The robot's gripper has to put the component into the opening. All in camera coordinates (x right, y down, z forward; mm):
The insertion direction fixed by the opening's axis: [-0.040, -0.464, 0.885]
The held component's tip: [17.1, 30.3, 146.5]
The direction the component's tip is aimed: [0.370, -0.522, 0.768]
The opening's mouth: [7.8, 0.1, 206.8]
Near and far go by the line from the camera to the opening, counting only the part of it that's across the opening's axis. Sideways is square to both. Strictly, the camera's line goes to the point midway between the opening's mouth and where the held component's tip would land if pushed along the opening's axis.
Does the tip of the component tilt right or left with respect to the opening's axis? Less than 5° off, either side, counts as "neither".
right
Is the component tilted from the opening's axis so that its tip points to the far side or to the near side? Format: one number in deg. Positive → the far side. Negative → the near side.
-2
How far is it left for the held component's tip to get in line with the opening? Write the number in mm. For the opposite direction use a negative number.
6.8
